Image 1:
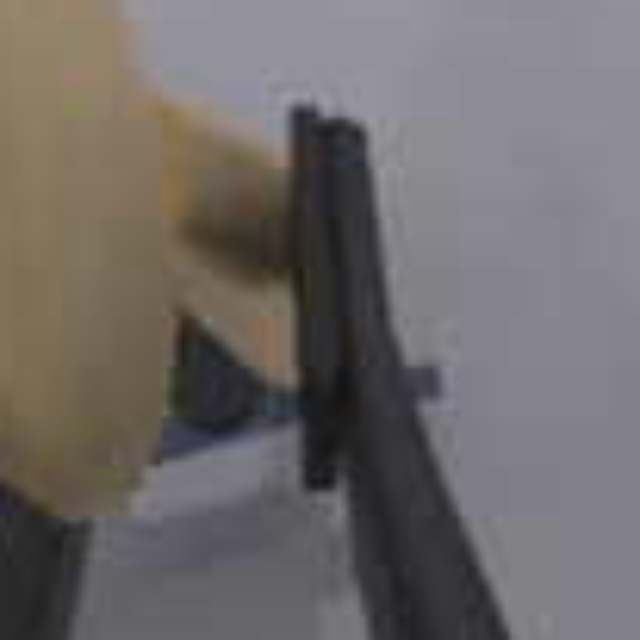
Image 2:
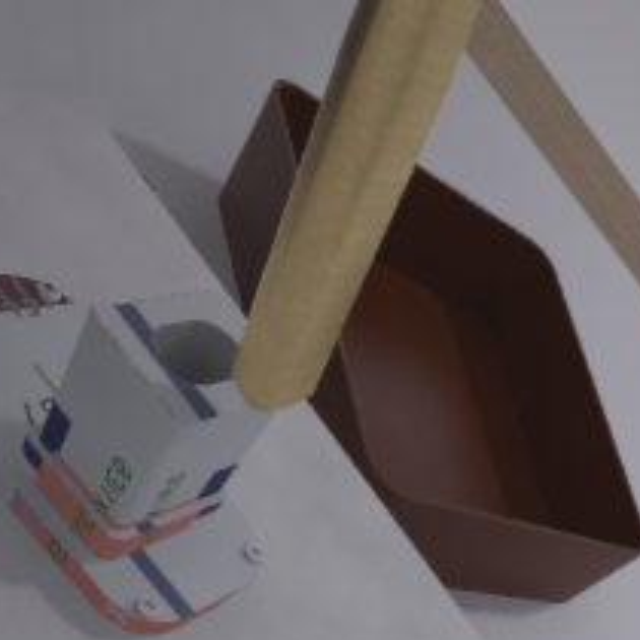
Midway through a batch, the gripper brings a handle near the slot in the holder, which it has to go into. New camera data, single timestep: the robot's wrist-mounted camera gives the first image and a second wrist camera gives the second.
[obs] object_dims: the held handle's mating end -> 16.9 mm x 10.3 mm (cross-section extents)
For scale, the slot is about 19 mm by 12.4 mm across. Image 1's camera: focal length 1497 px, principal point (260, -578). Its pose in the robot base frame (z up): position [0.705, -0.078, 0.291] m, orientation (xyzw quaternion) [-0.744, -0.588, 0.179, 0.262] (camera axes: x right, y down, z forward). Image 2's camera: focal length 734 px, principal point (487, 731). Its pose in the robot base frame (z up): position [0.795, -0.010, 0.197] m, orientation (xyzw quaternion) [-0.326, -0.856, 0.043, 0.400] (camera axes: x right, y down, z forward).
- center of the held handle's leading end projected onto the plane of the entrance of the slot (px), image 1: (340, 313)
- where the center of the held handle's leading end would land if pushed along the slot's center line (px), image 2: (248, 424)
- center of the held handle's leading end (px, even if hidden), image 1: (346, 304)
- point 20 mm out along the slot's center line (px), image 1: (210, 312)

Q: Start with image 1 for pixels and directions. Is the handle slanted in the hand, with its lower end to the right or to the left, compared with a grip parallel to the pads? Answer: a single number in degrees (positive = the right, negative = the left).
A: 9.6
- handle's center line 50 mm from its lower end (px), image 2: (386, 95)
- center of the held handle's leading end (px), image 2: (267, 398)

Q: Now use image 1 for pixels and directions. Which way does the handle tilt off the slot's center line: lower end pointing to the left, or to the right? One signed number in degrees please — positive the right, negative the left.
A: 10.7

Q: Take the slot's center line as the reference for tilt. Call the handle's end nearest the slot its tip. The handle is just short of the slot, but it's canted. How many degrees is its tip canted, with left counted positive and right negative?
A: -10.7°
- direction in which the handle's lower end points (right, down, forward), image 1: [0.14, 0.55, 0.82]
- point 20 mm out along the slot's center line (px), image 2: (248, 269)

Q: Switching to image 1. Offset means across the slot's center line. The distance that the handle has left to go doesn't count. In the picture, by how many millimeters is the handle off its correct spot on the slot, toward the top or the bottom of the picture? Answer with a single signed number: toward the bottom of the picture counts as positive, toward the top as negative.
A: -2.1 mm
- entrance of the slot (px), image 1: (208, 334)
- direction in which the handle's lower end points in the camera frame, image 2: [-0.53, 0.47, 0.71]
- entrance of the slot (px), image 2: (201, 352)

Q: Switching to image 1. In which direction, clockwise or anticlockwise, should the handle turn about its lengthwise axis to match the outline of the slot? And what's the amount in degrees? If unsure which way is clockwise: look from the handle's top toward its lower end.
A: clockwise, 0.2 deg

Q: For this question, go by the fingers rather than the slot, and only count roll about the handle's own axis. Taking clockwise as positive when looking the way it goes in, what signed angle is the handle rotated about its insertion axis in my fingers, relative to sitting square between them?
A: -14.3°

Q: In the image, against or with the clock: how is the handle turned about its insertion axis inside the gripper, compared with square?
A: against the clock

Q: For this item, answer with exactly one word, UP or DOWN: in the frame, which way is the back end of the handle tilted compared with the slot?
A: DOWN

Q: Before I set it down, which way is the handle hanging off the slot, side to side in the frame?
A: Right

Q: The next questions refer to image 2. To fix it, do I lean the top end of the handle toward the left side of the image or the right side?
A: Right side

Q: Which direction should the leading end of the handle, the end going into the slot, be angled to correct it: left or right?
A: left

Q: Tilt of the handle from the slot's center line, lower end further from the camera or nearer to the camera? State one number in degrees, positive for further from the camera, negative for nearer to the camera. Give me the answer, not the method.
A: -4.5
